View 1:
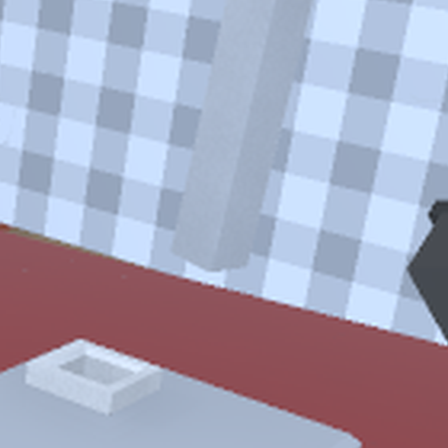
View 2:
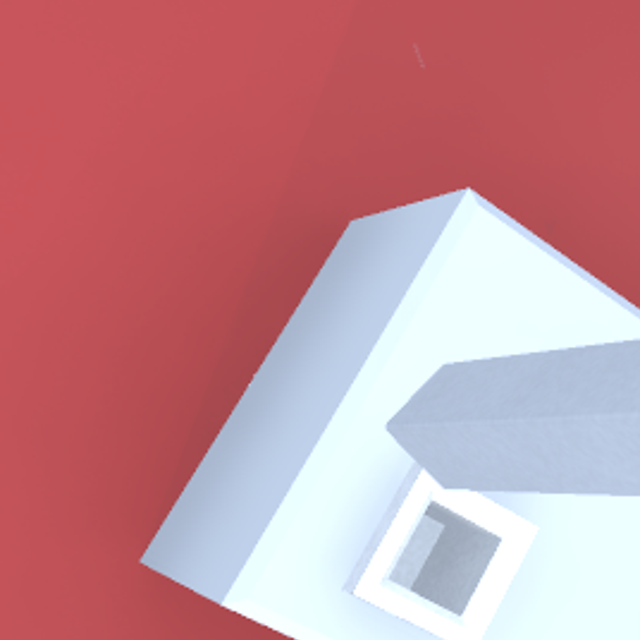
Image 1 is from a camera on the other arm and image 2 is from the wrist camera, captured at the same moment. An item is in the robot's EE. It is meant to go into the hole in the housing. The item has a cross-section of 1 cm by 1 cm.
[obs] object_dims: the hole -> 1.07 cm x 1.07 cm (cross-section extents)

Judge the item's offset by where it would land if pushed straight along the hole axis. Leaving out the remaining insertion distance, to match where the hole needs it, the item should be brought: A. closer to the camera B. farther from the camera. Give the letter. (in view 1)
A
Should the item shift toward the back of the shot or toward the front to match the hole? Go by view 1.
Toward the front
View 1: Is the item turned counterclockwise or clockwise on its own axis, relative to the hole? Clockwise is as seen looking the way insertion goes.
clockwise
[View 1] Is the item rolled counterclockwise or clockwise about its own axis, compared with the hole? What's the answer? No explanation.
clockwise
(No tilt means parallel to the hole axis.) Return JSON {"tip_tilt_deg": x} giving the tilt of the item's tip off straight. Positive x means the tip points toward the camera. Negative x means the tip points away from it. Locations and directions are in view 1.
{"tip_tilt_deg": -3}
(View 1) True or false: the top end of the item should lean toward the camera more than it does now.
False
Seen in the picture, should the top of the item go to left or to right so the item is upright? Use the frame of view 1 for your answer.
left
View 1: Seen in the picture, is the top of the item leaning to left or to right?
right
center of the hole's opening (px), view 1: [96, 365]
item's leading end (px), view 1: [208, 258]
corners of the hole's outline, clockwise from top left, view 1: [53, 363], [86, 348], [137, 367], [106, 382]
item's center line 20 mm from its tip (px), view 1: [234, 149]
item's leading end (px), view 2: [446, 426]
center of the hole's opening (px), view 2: [450, 559]
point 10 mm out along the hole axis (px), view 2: [483, 568]
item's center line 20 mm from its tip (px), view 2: [539, 422]
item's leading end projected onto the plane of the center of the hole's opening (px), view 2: [383, 421]
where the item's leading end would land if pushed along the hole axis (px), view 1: [190, 361]
